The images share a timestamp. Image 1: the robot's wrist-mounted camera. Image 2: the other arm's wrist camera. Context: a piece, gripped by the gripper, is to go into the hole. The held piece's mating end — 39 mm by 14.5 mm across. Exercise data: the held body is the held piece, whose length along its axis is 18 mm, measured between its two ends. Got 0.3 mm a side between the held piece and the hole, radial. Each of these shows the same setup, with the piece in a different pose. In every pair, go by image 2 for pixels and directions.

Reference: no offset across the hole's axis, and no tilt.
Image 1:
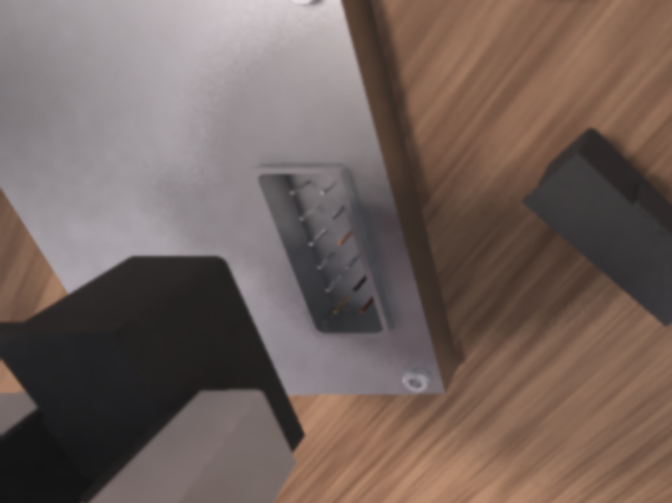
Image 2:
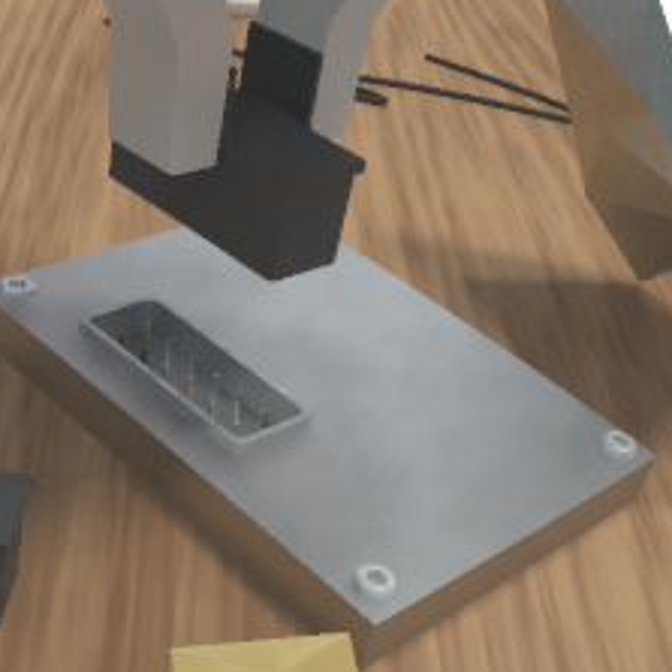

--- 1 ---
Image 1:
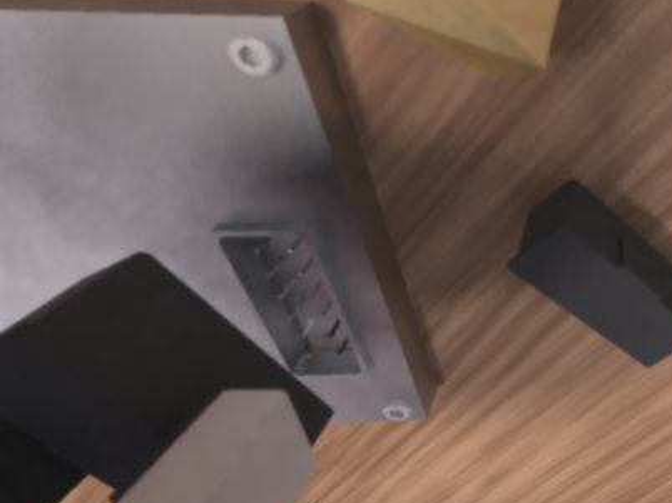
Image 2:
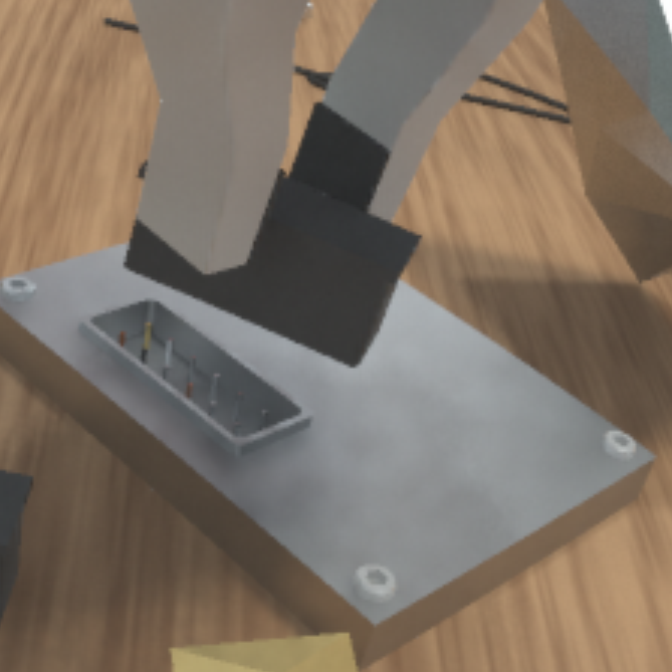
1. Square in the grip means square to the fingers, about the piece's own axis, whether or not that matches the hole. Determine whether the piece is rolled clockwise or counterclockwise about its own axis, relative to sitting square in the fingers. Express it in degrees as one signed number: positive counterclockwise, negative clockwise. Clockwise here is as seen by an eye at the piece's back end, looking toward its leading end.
25
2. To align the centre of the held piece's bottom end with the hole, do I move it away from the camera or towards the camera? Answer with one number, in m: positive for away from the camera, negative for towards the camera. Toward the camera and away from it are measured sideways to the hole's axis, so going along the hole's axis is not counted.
0.0083
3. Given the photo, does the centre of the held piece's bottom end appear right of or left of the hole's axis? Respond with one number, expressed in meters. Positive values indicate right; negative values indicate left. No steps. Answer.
0.0075
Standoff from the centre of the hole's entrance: 0.0193 m
